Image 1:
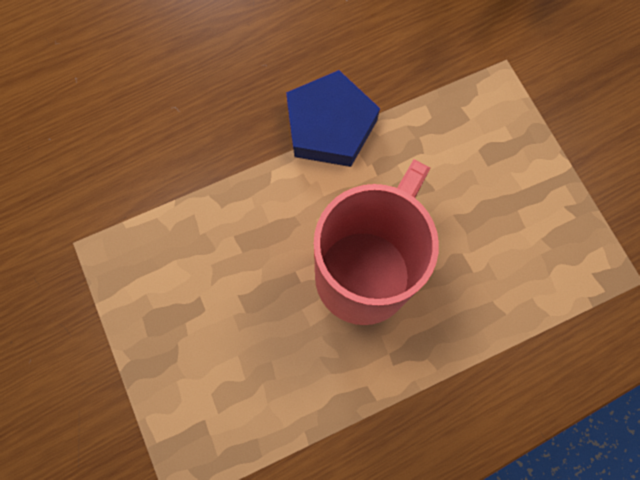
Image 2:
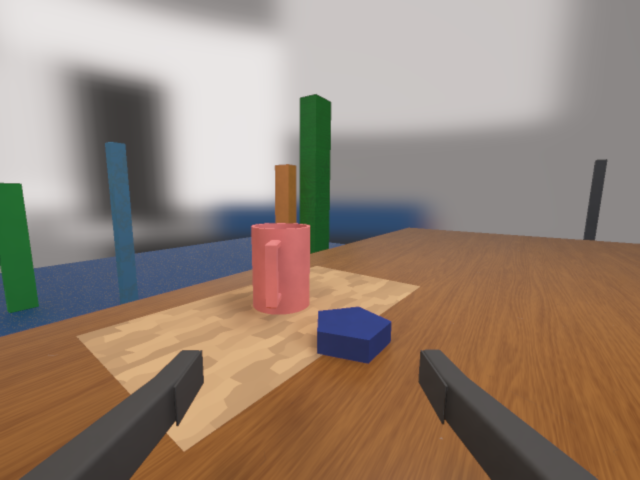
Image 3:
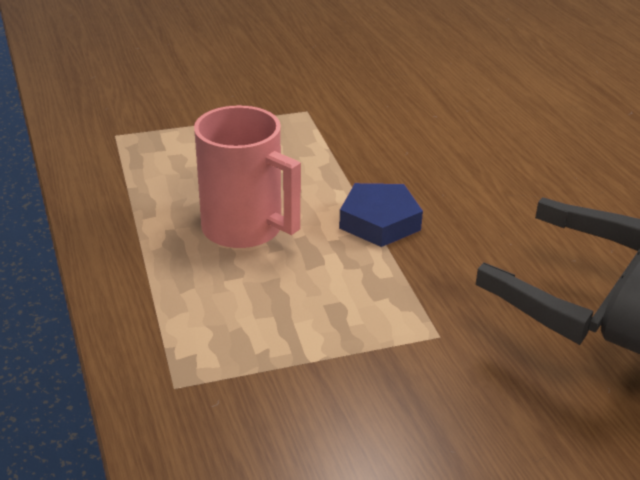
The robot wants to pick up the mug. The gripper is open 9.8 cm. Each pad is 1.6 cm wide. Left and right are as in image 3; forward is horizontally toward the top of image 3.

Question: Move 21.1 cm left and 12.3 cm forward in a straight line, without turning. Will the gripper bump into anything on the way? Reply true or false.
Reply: true
